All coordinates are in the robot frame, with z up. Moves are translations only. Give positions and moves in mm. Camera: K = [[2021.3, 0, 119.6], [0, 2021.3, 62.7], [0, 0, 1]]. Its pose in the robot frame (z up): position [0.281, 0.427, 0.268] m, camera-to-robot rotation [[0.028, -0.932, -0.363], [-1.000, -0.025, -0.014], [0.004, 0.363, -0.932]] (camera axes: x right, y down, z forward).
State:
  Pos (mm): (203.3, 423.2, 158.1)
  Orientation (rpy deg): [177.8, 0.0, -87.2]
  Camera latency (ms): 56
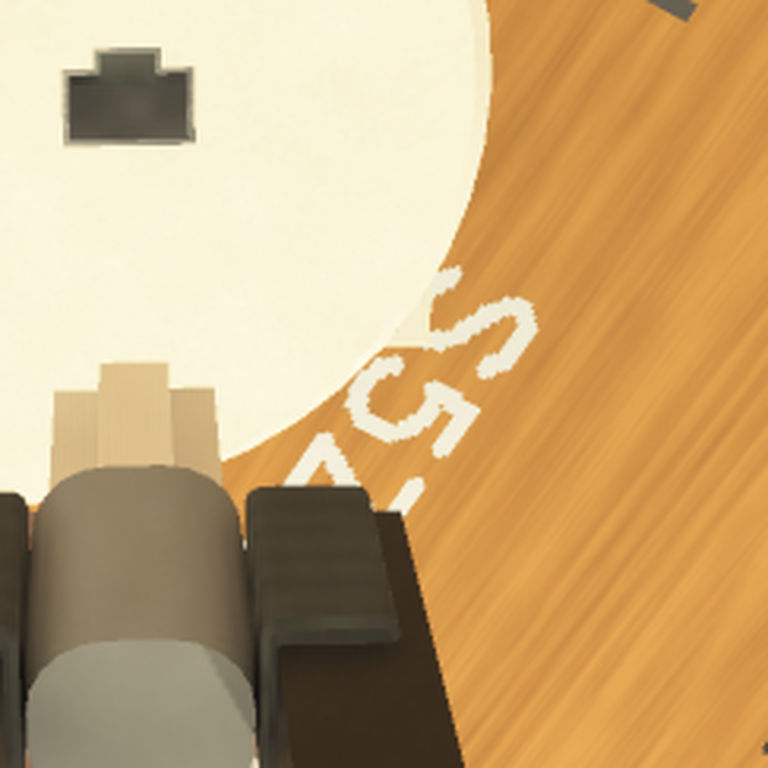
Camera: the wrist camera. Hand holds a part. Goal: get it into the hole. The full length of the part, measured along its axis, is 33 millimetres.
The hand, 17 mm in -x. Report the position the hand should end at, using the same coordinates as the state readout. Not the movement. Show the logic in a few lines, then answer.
Now at (203.3, 423.2, 158.1)
Move by (-17.0, 0.0, 0.0)
x: 203.3 - 17.0 = 186.3
y: 423.2 + 0.0 = 423.2
z: 158.1 + 0.0 = 158.1
So: (186.3, 423.2, 158.1)
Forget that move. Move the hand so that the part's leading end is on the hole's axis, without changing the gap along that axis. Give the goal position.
(203.5, 423.2, 158.1)
